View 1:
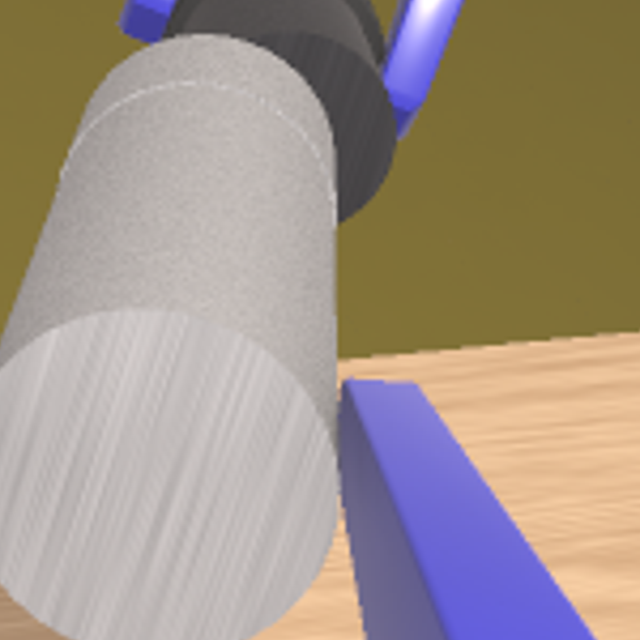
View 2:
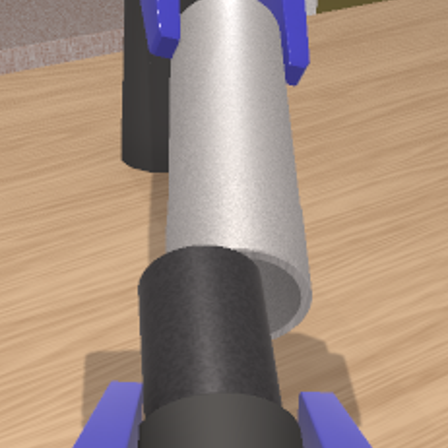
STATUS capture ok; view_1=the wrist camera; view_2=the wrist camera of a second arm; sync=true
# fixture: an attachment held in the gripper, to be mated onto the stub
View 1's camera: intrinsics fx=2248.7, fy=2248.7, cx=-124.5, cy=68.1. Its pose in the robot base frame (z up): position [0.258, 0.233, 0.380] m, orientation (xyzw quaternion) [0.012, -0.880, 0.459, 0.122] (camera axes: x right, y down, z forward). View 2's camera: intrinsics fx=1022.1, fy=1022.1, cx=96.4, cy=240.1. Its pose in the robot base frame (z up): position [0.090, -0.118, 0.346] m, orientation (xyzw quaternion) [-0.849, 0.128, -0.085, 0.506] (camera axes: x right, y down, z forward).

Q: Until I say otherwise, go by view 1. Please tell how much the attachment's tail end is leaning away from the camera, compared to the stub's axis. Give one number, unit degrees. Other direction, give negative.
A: -1
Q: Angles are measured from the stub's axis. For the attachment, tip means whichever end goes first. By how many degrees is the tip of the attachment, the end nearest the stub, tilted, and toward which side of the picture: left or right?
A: 4° to the right
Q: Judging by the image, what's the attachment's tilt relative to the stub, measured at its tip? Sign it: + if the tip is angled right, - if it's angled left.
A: 4°
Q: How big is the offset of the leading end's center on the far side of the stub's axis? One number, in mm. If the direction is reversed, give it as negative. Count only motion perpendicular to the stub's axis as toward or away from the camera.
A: 1.0
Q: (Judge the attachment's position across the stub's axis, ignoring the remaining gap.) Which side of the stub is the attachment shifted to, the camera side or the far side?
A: The far side, 1.0 mm.
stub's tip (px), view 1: (288, 134)
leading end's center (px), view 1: (204, 158)
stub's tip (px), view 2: (199, 287)
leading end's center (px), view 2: (238, 300)
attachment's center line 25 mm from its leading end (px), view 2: (233, 213)
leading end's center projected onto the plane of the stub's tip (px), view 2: (238, 305)
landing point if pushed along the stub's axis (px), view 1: (203, 155)
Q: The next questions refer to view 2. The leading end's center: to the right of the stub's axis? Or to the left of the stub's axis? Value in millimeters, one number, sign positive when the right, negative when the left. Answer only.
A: 7.1
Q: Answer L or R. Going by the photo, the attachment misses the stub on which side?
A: R
